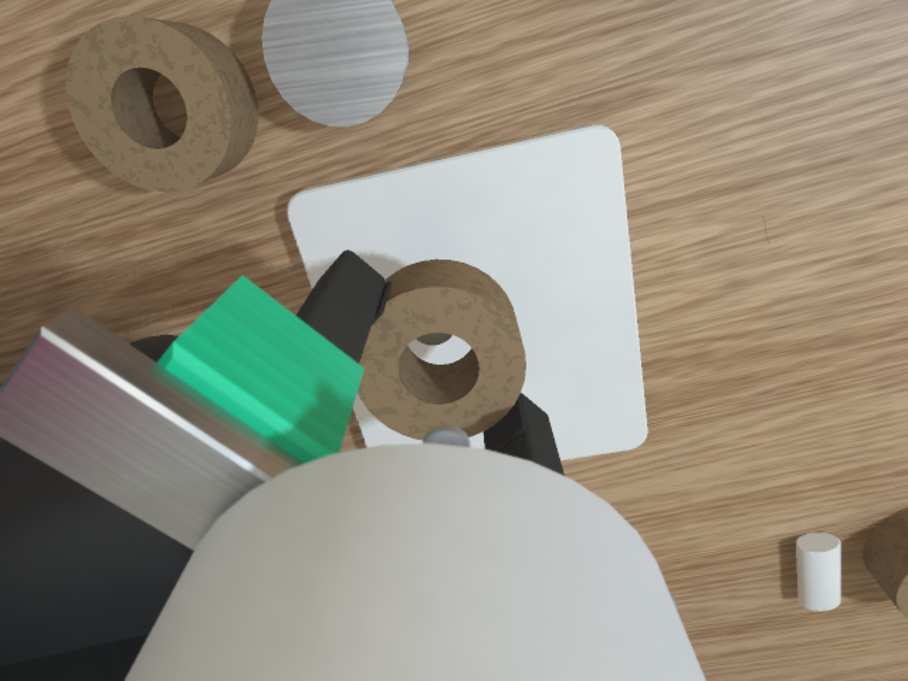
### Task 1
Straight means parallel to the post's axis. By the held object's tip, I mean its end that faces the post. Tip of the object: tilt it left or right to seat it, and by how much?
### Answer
Right by 2°
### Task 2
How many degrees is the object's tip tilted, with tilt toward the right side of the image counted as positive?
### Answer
-2°
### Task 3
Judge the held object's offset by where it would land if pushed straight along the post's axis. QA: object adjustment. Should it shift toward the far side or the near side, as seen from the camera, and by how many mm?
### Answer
Near side, 1.4 mm
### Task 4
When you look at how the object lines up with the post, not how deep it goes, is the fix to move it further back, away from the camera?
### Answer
No
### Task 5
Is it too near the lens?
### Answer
No
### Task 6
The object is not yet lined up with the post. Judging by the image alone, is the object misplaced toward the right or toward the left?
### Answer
Toward the right
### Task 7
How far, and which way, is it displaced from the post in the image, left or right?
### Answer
2.6 mm right
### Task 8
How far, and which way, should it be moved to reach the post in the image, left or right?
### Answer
2.6 mm left
